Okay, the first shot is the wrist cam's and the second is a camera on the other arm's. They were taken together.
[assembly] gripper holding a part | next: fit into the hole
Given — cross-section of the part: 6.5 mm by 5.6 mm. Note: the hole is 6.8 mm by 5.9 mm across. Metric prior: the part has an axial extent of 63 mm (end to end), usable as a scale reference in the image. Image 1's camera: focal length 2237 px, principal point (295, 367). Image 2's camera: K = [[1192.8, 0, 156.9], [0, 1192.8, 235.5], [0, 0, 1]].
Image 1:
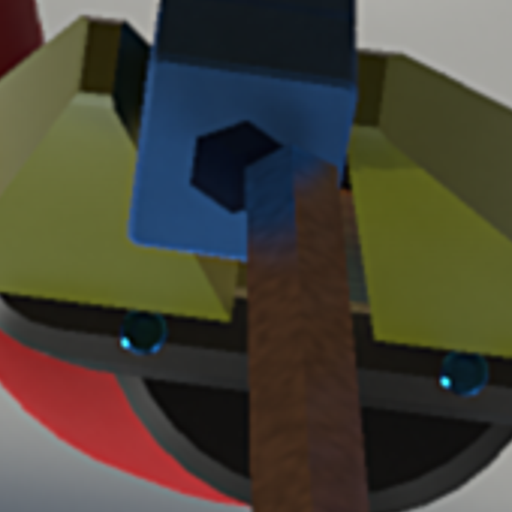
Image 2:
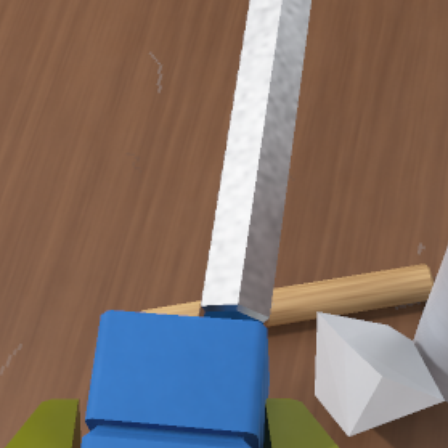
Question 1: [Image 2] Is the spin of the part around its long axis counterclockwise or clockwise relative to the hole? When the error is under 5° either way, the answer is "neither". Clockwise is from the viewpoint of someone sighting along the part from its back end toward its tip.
counterclockwise
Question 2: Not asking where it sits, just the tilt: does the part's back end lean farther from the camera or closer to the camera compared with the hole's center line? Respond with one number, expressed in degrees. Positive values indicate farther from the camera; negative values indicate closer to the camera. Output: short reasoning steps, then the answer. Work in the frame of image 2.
Tip at (232, 323)
30 mm back along its center line: (275, 28)
If it were straight, that would be at (262, 22)
The difference has a component of 5.0 px farther from the camera
At about 6.4 px/mm, that's 5.0 / 6.4 = 0.8 mm
Its back end leans asin(0.8 / 30) = 2° that way, so its tip points closer to the camera
Answer: +2
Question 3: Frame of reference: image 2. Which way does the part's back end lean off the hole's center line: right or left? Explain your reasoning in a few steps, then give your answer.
Tip at (232, 323)
30 mm back along its center line: (275, 28)
If it were straight, that would be at (262, 22)
The difference has a component of 13.7 px right
At about 10.82 px/mm, that's 13.7 / 10.82 = 1.3 mm
Its back end leans asin(1.3 / 30) = 2° that way, so its tip points left
Answer: right
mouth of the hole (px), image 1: (239, 167)
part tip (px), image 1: (291, 187)
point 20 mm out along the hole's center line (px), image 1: (226, 345)
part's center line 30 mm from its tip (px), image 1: (306, 471)
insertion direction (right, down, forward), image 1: [0.02, -0.56, 0.83]
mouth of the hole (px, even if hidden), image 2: (189, 345)
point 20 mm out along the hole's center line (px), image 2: (214, 133)
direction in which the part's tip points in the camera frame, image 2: [-0.16, 0.88, -0.45]
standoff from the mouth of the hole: 2.4 mm
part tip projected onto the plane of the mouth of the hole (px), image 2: (229, 350)
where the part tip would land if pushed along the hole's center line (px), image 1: (292, 169)
